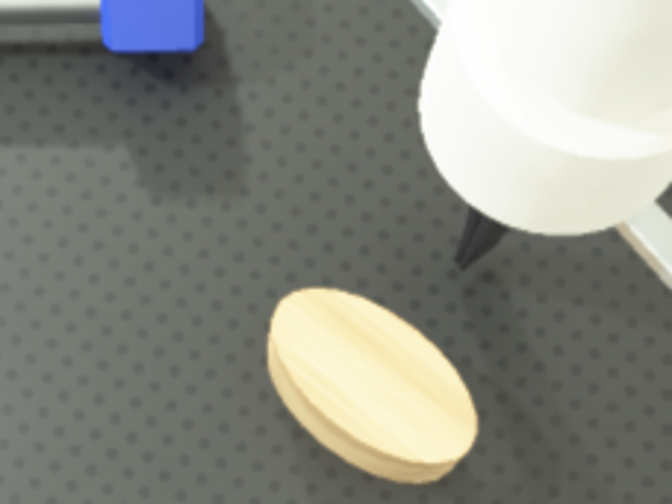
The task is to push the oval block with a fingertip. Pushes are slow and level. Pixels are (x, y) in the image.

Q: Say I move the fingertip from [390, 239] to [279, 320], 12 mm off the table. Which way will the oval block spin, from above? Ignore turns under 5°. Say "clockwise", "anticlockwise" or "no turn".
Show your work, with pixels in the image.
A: In the image, it goes mostly left.
The center of mass is at [367, 387].
The push's line passes above the center of mass.
Pushing left, above the center of mass, turns it counterclockwise.
Answer: anticlockwise
